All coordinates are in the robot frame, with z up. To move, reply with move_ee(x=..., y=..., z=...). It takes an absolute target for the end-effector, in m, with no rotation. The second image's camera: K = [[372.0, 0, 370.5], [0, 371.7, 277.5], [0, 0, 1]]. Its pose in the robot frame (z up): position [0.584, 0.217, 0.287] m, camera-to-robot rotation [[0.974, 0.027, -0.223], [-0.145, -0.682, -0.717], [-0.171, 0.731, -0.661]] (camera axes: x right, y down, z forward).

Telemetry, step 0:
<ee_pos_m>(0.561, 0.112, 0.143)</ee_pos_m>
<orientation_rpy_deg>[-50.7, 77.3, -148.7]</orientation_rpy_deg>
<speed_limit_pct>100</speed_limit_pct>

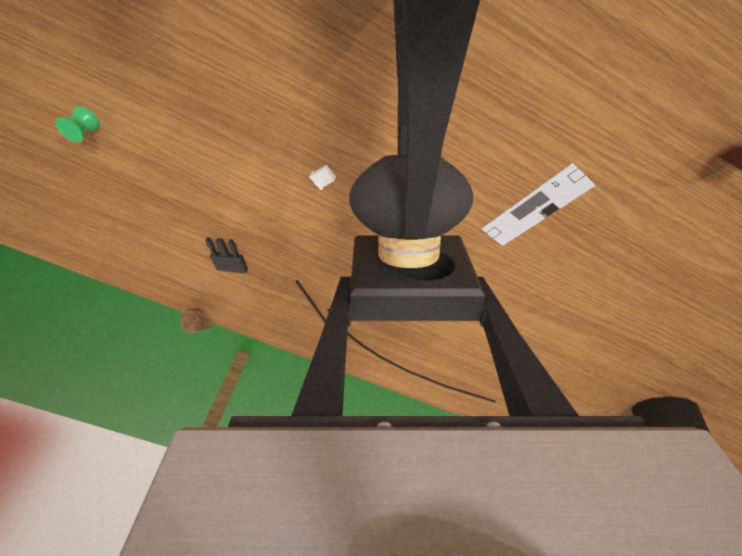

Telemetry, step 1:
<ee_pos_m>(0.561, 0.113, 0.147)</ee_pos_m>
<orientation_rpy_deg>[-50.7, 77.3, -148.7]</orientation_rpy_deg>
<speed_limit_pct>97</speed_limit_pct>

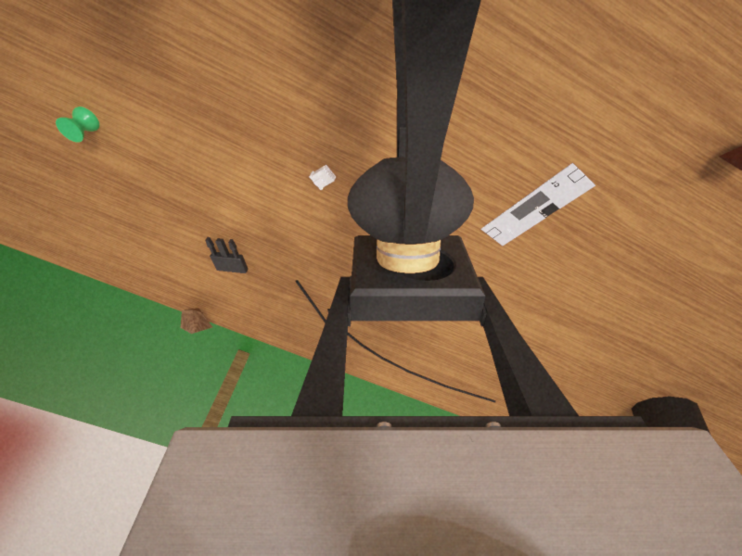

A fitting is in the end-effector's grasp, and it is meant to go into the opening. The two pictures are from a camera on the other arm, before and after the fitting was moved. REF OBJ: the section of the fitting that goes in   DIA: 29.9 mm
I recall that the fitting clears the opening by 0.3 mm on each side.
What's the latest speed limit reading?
97%
